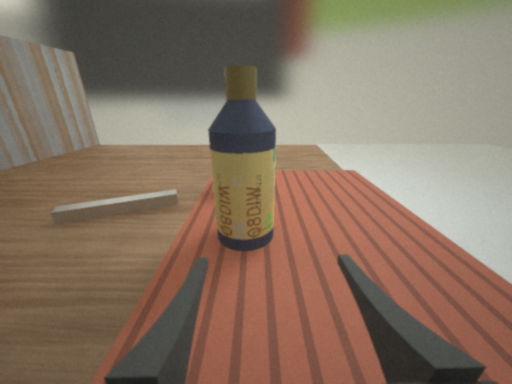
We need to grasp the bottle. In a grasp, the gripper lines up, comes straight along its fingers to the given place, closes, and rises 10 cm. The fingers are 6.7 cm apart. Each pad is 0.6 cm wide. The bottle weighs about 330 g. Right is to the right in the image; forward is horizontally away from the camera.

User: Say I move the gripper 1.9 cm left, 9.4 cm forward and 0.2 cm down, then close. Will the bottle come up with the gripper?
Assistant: No

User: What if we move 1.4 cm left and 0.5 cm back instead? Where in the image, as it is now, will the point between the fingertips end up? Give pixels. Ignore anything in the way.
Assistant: (246, 266)

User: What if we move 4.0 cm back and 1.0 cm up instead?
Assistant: (282, 317)

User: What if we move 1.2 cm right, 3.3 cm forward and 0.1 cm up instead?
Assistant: (287, 223)

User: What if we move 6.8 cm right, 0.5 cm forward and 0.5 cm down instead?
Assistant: (397, 260)

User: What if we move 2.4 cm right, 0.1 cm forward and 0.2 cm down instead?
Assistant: (319, 259)

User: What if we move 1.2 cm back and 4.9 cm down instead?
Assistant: (272, 344)

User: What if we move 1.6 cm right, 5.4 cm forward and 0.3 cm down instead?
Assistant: (289, 213)

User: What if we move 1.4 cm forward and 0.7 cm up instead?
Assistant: (271, 231)
